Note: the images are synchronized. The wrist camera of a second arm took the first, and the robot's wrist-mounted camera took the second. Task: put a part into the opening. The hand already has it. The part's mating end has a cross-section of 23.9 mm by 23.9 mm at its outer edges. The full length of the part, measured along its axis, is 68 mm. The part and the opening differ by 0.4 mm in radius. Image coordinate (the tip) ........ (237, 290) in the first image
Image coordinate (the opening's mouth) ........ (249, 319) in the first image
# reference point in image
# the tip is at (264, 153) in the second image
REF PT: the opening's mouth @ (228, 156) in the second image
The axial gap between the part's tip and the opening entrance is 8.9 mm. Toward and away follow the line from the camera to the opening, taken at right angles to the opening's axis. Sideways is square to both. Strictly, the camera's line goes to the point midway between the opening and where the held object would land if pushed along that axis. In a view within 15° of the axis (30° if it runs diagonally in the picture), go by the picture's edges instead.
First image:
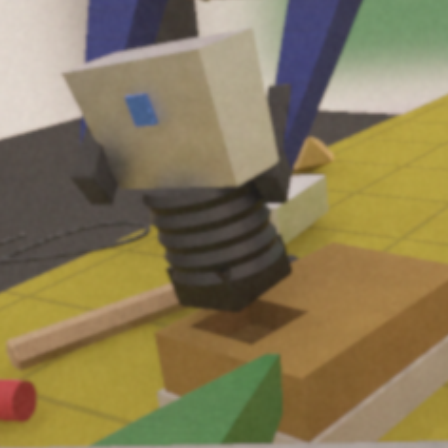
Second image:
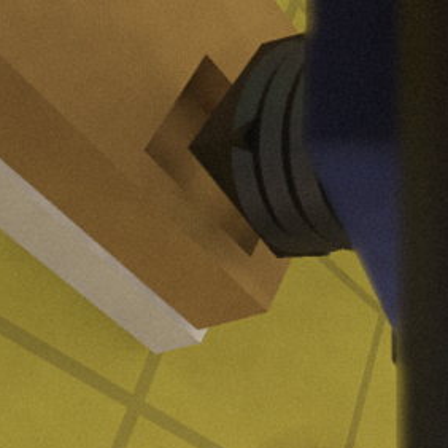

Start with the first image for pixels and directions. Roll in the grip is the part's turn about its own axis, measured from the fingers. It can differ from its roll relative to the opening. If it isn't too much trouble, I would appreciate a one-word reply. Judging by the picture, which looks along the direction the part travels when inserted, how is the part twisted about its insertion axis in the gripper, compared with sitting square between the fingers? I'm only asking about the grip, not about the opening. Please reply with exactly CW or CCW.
CW

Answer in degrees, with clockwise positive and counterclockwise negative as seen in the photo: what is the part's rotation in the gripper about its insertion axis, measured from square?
+26°

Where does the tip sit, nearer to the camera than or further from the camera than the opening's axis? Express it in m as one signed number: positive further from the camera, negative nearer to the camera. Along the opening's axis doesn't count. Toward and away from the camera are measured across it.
0.0007

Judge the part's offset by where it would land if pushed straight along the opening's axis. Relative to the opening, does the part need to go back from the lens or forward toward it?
Forward toward the lens, 0.7 mm.

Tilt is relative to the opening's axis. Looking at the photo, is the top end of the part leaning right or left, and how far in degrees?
Left, 11°

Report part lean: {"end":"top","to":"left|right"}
{"end":"top","to":"left"}

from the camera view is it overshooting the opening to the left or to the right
to the left

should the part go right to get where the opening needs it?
yes
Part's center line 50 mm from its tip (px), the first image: (176, 120)
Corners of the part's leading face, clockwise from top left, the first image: (183, 307), (236, 271), (291, 274), (238, 312)
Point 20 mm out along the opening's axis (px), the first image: (240, 254)
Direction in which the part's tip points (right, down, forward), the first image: [0.24, 0.86, 0.44]
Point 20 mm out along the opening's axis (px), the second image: (313, 117)
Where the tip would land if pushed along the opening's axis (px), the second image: (228, 169)
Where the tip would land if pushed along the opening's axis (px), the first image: (241, 319)

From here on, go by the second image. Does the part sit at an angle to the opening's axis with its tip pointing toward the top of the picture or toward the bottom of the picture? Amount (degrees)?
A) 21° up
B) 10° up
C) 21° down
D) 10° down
B

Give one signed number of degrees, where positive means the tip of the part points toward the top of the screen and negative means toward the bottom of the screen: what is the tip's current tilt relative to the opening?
10
